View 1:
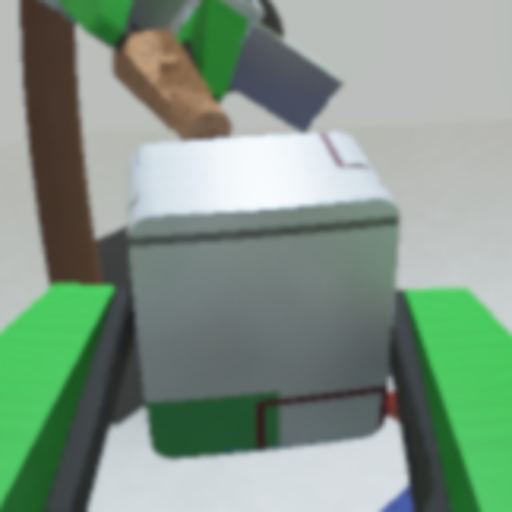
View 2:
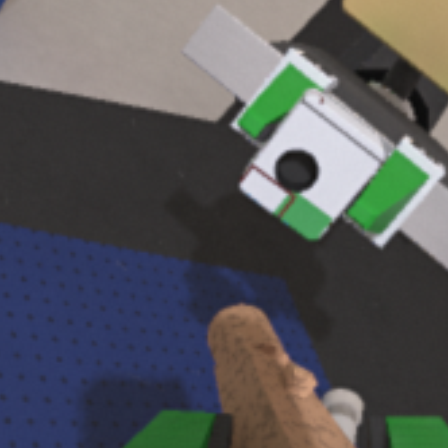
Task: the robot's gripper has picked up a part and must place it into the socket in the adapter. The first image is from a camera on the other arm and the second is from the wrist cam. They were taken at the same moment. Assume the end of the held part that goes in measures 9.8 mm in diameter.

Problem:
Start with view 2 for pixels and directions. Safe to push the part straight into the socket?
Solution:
Not yet. Swing the part's rear end 20° left, pivoting on its tip. Shift the part 3 mm right and 10 mm toward the camera. Then slide it straight in.
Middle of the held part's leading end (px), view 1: (209, 133)
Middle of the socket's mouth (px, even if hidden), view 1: (270, 272)
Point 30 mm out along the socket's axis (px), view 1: (237, 163)
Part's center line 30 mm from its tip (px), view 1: (155, 68)
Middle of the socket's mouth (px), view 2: (296, 170)
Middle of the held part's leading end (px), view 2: (238, 331)
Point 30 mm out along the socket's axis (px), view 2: (289, 206)
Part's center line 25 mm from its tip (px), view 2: (282, 428)
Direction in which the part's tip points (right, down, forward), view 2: [-0.32, -0.34, 0.88]
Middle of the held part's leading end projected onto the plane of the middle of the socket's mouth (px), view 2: (273, 207)
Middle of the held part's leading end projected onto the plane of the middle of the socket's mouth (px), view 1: (262, 348)
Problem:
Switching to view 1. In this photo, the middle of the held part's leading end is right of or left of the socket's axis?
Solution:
Left
